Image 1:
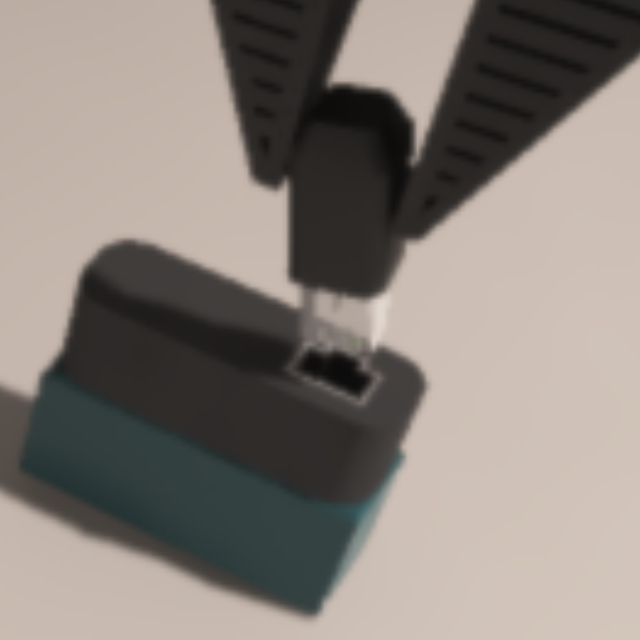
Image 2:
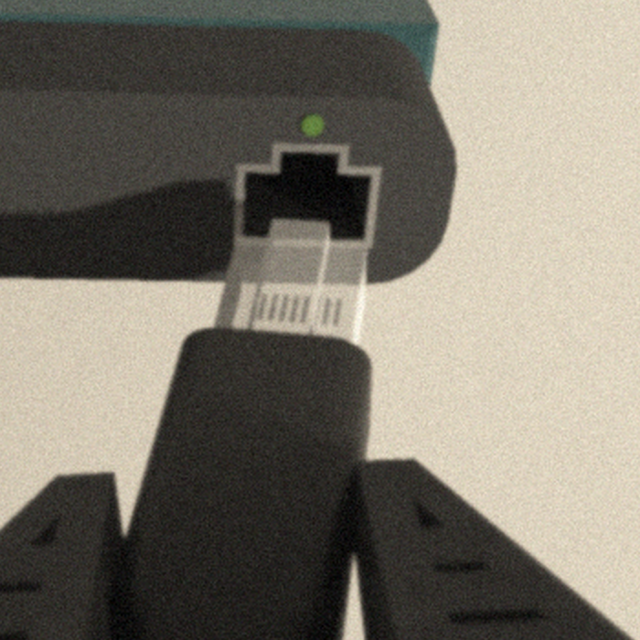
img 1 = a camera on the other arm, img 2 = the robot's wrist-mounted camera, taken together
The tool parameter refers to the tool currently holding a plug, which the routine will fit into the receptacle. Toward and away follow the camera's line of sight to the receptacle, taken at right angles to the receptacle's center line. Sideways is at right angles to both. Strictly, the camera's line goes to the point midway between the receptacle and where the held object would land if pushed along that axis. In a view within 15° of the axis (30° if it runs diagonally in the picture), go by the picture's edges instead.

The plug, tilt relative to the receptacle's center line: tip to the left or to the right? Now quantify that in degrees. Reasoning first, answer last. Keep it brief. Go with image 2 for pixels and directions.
Tip at [302, 266]
30 mm back along its center line: [247, 534]
If it were straight, that would be at [331, 486]
The difference has a component of 92.1 px to the left
At about 13.92 px/mm, that's 92.1 / 13.92 = 6.6 mm
Its rear end leans asin(6.6 / 30) = 13° that way, so its tip points to the right
Final answer: right, 13°

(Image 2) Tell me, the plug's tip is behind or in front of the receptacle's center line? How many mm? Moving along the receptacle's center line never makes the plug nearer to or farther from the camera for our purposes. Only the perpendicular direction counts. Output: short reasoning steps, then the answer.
Image 2: tip at [302, 266], receptacle at [306, 206]
Image 1: tip at [342, 332], receptacle at [334, 373]
Let g be the gap along the axis, d the offset away from image 2's camera, and s the offset to the right in image 2
s ≈ -1.1 mm
In image 2 it looks 5.3 mm out along the axis: 0.47 g + 0.88 d + 0.01 s = 5.3
In image 1 it looks 6.4 mm out along the axis: 0.77 g - 0.64 d + 0.01 s = 6.4
Solving: g = 9.2 mm, d = 1.1 mm
Final answer: behind, 1.1 mm

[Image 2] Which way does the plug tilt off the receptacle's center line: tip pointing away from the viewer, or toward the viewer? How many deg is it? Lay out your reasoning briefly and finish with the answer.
Tip at [302, 266]
30 mm back along its center line: [247, 534]
If it were straight, that would be at [331, 486]
The difference has a component of 47.6 px away from the viewer
At about 10.22 px/mm, that's 47.6 / 10.22 = 4.7 mm
Its rear end leans asin(4.7 / 30) = 9° that way, so its tip points toward the viewer
Final answer: toward, 9°

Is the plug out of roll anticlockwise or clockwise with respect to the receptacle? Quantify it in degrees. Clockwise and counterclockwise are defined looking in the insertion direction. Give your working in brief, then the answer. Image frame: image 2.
Across its tip, its midline runs from [240, 261] to [365, 270]
Matched to the receptacle, that would run from [240, 258] to [365, 274]
So it's rolled about 4° anticlockwise
Final answer: anticlockwise, 4°

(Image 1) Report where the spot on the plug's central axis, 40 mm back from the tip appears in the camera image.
[352, 137]

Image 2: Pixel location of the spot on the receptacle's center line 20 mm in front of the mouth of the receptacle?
[322, 320]

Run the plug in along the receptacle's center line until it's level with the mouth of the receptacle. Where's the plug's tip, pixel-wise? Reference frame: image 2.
[296, 218]

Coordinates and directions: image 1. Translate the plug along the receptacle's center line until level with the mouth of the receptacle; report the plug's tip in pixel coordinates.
[326, 375]

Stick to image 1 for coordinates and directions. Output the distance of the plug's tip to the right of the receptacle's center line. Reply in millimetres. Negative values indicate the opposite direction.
-1.1

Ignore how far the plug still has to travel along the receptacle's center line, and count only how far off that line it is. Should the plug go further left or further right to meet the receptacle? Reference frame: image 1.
right
